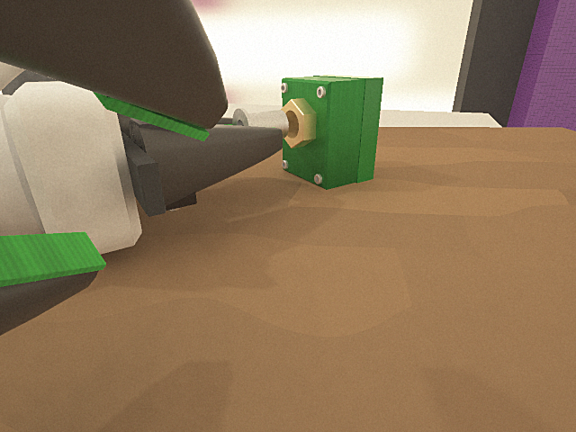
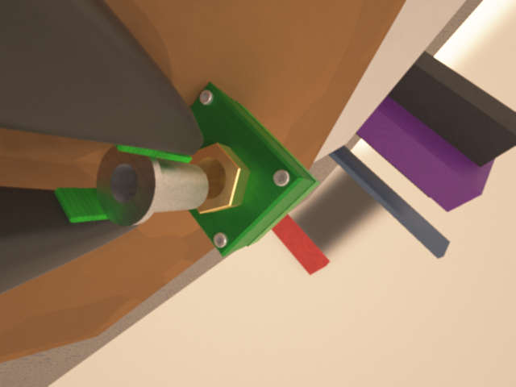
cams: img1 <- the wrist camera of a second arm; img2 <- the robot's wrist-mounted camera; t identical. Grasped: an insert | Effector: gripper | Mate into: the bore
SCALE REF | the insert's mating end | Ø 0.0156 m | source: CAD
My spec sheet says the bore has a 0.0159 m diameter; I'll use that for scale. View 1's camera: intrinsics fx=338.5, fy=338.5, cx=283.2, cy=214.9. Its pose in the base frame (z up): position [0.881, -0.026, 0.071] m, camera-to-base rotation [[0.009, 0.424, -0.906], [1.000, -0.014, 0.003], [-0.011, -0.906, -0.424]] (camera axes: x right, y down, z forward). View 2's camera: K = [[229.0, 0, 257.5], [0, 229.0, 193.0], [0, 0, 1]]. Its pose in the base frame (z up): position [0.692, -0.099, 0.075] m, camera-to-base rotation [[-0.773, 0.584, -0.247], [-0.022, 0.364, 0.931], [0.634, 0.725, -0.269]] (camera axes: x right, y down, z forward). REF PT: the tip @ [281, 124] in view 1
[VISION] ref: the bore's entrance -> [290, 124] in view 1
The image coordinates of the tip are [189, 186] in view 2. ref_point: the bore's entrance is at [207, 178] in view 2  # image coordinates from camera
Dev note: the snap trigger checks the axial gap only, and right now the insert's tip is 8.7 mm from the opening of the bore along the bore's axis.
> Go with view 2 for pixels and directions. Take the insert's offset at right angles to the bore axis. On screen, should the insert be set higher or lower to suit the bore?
higher
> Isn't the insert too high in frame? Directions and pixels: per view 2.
No
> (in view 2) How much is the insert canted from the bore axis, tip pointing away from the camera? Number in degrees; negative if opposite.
0
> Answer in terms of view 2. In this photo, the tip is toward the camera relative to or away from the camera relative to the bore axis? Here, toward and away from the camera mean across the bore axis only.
away
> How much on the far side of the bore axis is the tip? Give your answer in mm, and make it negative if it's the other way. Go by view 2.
1.1
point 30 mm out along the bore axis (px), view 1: [244, 130]
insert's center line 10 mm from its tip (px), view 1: [265, 126]
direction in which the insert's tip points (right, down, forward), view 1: [0.85, -0.23, 0.48]
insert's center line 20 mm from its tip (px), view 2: [139, 184]
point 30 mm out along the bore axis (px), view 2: [139, 171]
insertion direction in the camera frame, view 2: [0.39, 0.00, 0.92]
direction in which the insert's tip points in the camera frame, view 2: [0.39, 0.00, 0.92]
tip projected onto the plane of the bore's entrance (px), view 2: [204, 187]
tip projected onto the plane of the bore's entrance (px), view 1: [294, 122]
